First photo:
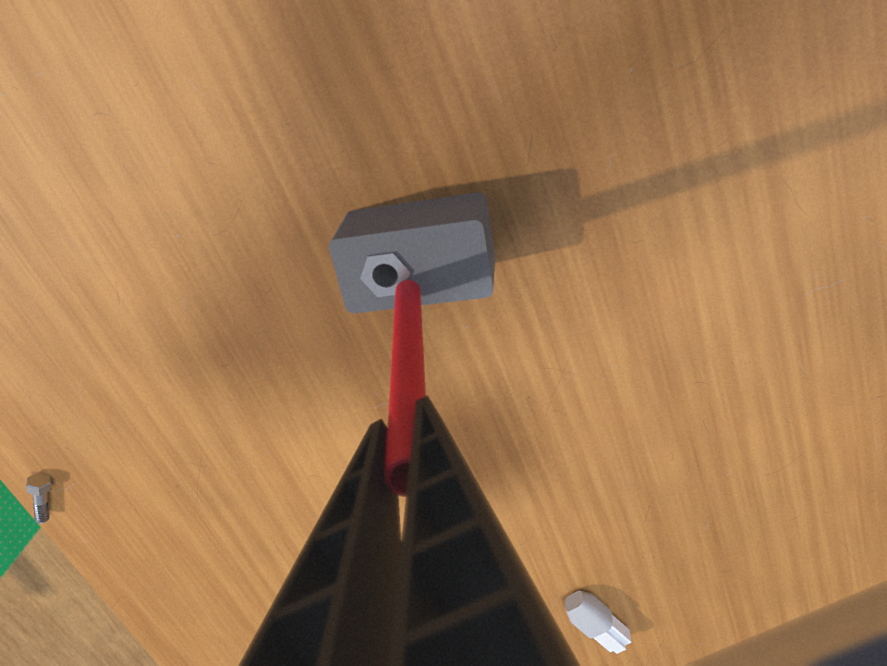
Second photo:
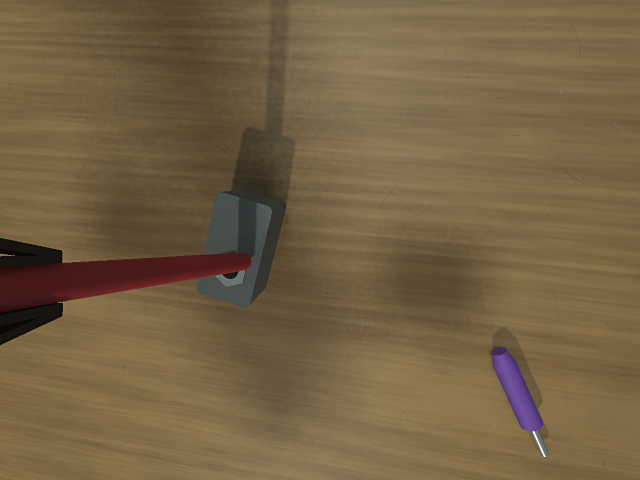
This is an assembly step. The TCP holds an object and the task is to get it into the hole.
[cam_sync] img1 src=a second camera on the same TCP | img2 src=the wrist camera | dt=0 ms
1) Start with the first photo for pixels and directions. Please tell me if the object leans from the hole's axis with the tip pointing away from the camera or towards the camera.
Away
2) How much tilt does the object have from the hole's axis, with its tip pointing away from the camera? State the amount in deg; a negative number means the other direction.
11
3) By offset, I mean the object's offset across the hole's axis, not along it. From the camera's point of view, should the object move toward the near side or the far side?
Toward the near side.
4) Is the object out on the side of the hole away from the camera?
Yes
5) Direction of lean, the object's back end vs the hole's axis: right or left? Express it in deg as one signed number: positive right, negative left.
5
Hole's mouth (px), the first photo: [385, 275]
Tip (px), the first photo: [407, 291]
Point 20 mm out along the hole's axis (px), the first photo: [373, 305]
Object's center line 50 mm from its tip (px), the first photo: [407, 354]
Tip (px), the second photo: [242, 261]
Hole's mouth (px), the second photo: [229, 270]
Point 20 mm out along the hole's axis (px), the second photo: [209, 283]
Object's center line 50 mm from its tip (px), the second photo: [168, 269]
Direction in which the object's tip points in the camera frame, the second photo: [0.23, 0.01, 0.97]
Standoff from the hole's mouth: 2 mm
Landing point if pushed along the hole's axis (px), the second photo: [244, 260]
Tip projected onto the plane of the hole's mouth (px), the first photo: [408, 289]
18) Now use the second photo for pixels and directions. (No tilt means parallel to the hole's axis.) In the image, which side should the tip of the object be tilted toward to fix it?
Left
